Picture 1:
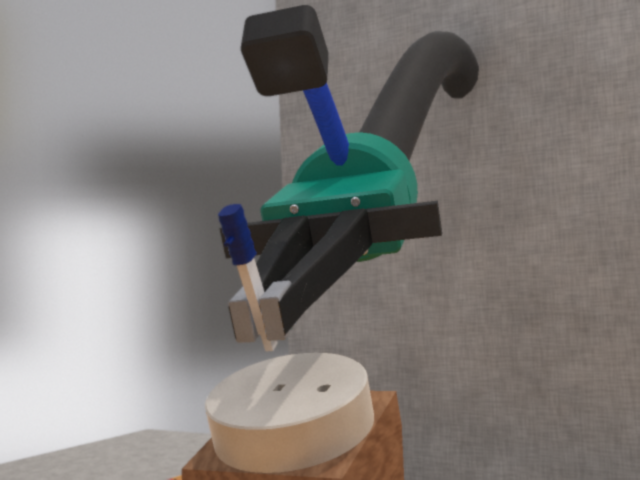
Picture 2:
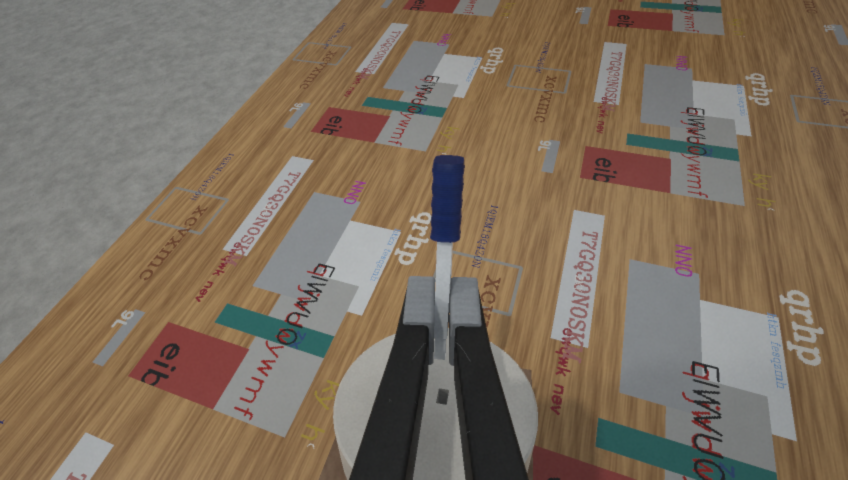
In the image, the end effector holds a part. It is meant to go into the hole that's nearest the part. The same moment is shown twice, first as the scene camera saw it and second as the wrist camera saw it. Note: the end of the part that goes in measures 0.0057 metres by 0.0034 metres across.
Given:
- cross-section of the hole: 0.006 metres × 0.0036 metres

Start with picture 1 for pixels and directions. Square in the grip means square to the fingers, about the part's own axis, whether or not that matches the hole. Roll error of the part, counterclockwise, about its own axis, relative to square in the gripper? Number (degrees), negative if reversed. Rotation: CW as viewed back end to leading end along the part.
-4

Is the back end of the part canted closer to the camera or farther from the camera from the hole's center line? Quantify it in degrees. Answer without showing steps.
Closer, 9°

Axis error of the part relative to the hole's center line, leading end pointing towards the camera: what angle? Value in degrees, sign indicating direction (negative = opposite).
-9

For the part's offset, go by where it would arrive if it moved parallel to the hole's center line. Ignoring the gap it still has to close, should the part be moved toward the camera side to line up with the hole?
No

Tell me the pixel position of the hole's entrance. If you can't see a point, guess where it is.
(279, 387)

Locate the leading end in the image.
(271, 347)

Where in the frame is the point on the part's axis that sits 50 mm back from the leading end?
(238, 237)

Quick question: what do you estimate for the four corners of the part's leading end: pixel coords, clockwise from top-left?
(270, 343), (277, 343), (273, 351), (265, 351)

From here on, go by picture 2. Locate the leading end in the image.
(440, 353)

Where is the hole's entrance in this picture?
(442, 396)

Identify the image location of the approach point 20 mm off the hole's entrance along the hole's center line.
(443, 356)

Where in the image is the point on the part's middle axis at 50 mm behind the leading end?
(447, 203)

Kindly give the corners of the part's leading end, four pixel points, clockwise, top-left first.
(435, 347), (446, 348), (444, 360), (434, 359)

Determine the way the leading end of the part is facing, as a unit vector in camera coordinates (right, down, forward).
[-0.02, 0.91, 0.42]

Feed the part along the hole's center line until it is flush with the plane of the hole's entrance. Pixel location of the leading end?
(439, 391)

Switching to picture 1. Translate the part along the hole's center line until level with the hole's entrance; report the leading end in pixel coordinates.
(280, 389)

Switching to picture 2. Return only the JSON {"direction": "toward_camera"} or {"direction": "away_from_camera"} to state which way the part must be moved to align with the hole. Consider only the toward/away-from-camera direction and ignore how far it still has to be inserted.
{"direction": "toward_camera"}

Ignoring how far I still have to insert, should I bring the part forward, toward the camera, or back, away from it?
I should bring it forward.

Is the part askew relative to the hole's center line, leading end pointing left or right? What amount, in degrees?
Left, 1°
